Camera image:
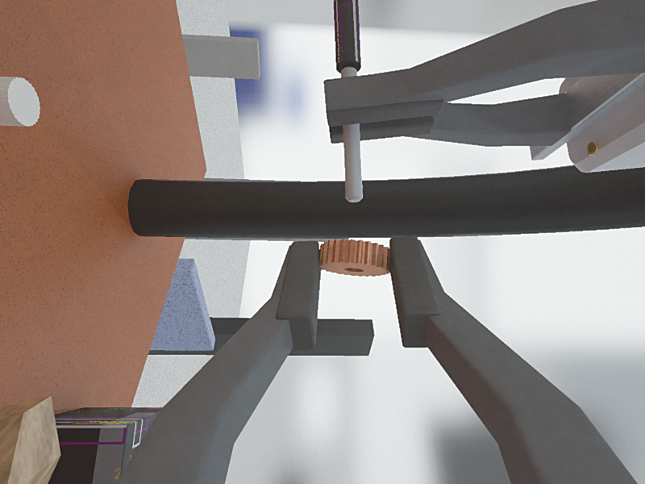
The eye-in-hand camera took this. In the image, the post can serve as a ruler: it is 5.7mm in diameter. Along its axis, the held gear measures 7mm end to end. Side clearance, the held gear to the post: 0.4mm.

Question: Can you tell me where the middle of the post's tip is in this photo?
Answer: (354, 200)
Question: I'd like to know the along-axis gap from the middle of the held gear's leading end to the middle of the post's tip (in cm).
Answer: 1.58
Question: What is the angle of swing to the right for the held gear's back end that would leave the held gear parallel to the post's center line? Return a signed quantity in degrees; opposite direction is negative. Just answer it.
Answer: 7
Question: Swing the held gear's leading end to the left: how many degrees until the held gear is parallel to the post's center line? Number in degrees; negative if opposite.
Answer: 7
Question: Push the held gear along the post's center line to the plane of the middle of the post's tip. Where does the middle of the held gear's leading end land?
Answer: (353, 202)
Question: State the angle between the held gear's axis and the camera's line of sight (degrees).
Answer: 76
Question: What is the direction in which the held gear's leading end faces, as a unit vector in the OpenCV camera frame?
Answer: [0.10, -0.96, 0.25]
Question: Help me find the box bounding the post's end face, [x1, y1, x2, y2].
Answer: [348, 199, 359, 202]
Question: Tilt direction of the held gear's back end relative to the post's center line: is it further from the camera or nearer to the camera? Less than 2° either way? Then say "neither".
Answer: Nearer
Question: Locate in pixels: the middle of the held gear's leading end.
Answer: (355, 248)
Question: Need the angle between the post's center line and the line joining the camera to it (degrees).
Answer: 76
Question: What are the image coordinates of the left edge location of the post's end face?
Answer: (348, 201)
